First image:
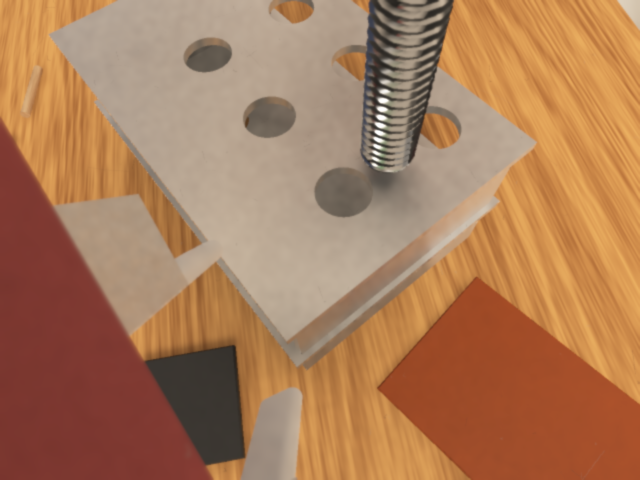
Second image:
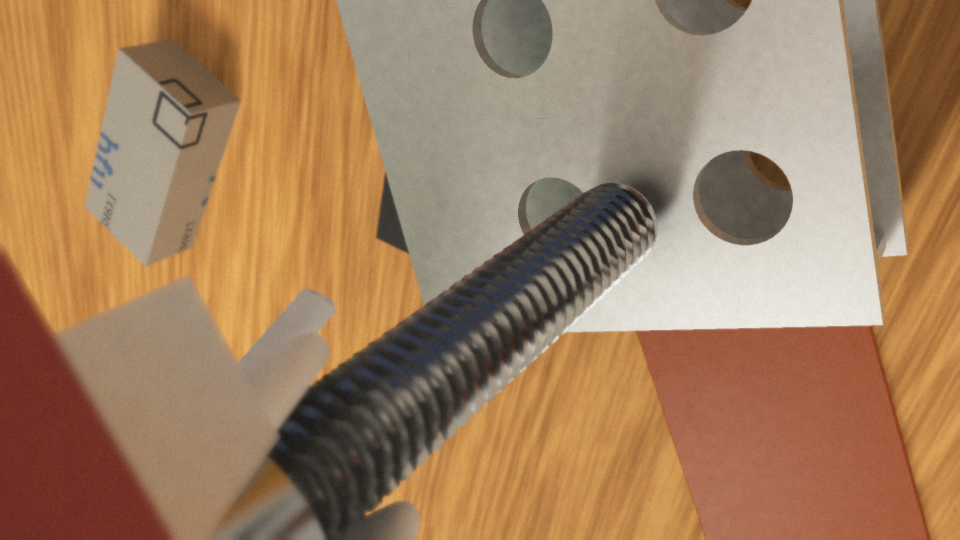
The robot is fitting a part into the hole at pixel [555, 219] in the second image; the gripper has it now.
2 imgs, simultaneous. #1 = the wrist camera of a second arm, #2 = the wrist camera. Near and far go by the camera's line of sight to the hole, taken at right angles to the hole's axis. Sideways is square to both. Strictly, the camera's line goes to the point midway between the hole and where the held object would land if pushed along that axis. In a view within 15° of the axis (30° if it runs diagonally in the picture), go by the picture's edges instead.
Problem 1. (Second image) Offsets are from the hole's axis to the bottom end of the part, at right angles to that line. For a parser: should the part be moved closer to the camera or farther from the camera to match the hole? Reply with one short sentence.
It should be moved farther from the camera.

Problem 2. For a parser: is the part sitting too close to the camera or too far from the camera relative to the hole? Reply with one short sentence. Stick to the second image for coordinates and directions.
It is too close to the camera.

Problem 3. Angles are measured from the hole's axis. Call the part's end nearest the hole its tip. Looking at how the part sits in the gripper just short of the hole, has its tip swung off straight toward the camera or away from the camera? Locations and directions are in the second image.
Its tip has swung 3.4° toward the camera.

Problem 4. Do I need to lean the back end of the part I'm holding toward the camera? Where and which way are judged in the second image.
Yes.
